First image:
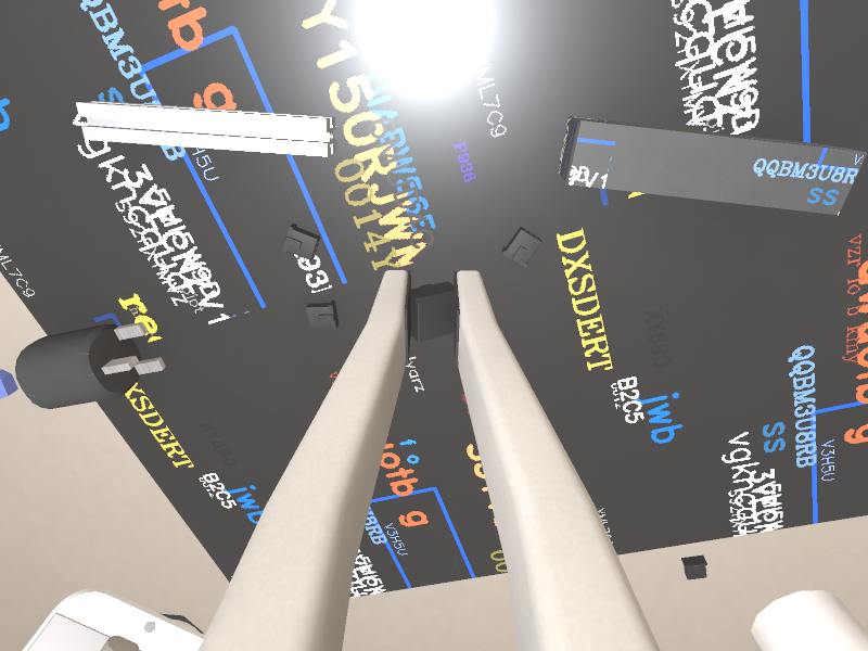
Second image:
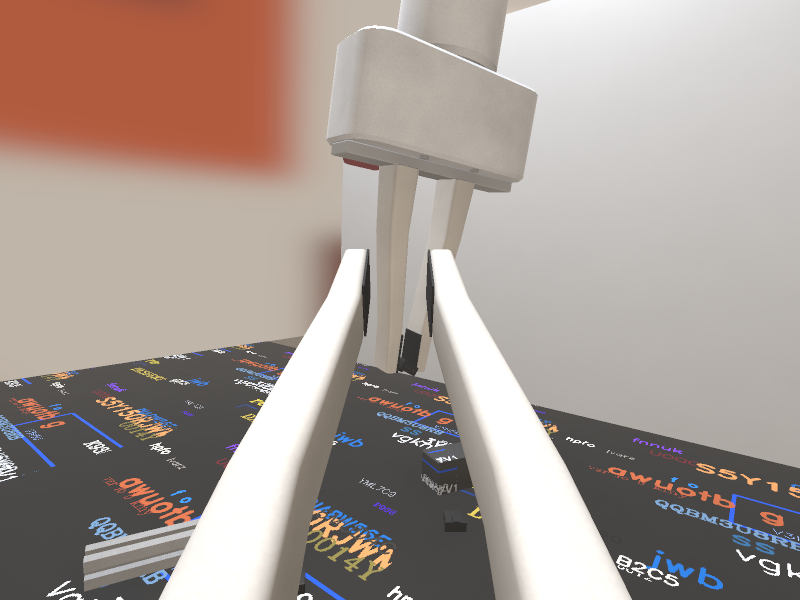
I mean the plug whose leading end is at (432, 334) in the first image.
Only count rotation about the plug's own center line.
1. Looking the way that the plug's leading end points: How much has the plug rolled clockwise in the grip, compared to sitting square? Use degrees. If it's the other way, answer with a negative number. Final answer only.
-29
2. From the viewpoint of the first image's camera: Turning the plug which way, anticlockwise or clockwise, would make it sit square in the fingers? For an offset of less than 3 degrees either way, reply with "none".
Clockwise
